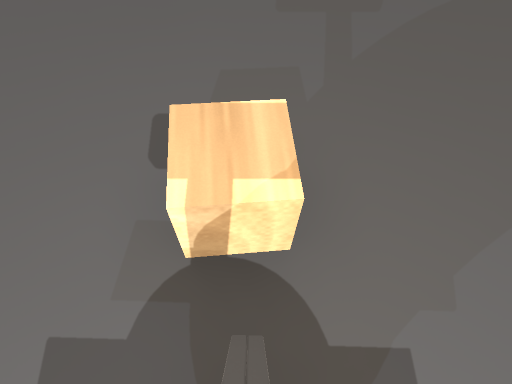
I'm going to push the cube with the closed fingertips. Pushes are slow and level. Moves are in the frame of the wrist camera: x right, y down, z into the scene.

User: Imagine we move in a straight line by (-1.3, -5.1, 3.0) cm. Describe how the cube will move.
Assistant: It slides, and turns clockwise by about 15° (seen from above).

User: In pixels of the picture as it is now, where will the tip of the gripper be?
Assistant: (216, 196)

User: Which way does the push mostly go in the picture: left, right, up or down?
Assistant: up

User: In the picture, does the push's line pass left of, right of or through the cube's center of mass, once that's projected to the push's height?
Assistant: Left of it

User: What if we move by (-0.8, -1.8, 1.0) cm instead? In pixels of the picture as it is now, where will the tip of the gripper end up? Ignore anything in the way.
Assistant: (225, 289)

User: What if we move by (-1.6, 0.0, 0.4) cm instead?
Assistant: (201, 347)
